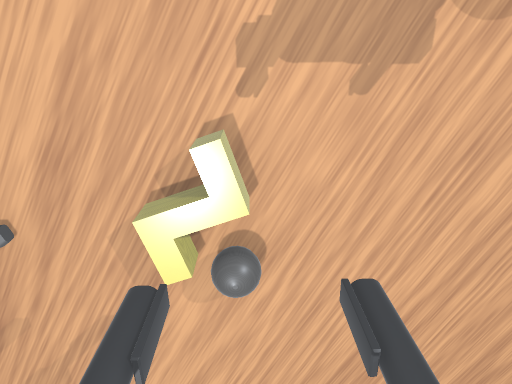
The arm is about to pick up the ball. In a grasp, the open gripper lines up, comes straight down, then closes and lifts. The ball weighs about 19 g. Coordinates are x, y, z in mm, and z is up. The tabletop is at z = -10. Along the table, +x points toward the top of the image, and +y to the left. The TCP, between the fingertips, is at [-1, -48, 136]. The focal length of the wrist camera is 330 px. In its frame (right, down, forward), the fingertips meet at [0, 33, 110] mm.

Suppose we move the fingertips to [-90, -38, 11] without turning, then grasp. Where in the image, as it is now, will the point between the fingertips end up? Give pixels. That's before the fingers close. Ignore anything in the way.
[239, 281]

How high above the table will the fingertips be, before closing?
21 mm

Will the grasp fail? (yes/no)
no
